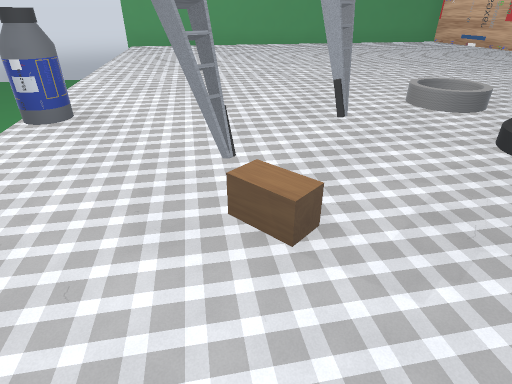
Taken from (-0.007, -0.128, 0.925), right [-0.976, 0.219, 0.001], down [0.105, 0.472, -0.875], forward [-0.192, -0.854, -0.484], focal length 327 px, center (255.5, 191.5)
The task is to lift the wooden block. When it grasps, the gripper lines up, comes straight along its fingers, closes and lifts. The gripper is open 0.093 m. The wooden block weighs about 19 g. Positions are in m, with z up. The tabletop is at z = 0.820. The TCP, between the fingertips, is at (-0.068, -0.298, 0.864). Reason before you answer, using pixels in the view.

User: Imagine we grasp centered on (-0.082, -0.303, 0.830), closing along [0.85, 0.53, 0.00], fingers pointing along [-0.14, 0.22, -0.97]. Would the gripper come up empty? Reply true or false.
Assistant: Open fingertips: (259, 206) and (349, 160)
Their height above the table: 0.010 m
Way in: a finger hits the wooden block at (247, 176).
Answer: true
